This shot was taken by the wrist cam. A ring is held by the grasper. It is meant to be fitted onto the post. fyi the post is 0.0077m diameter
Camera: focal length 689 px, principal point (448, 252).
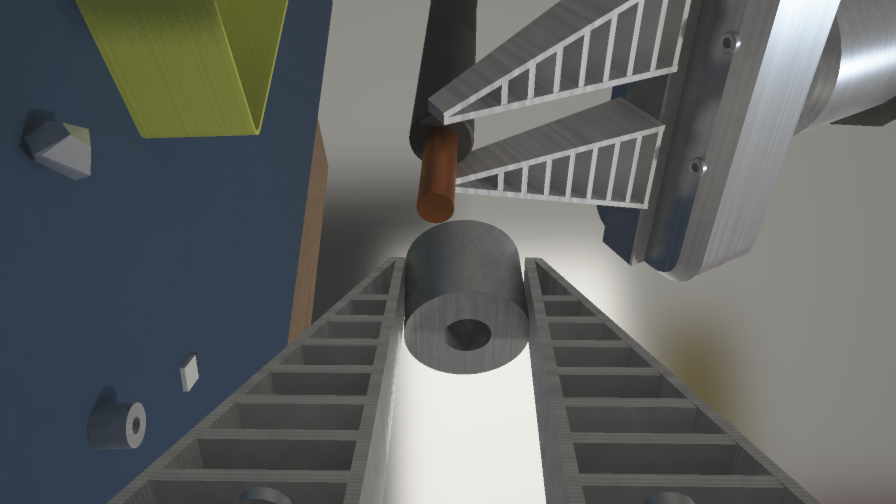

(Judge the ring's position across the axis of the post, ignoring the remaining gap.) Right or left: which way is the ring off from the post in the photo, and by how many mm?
Right, 5.9 mm
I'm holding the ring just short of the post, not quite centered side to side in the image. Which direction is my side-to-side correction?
Leftward.
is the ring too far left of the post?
no
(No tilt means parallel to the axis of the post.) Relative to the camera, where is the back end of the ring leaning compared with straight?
Away from the camera
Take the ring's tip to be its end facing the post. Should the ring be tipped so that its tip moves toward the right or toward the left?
Its tip should move toward the right.
